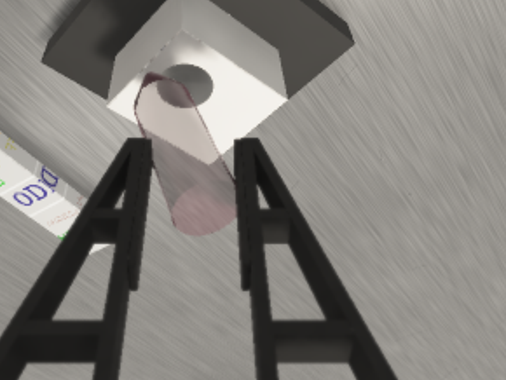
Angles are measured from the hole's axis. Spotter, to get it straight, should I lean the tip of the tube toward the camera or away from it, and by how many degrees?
Toward the camera, 7°
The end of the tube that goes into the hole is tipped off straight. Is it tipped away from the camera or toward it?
away
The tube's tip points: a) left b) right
a
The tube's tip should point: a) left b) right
b
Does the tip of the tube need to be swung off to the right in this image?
Yes.
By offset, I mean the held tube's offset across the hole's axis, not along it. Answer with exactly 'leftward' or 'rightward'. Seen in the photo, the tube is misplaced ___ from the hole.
leftward
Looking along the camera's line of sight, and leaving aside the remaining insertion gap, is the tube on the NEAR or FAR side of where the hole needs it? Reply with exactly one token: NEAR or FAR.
NEAR
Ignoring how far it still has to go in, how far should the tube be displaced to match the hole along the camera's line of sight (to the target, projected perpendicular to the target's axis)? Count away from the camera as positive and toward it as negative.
+5.4 mm
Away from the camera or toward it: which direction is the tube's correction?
Away from the camera.
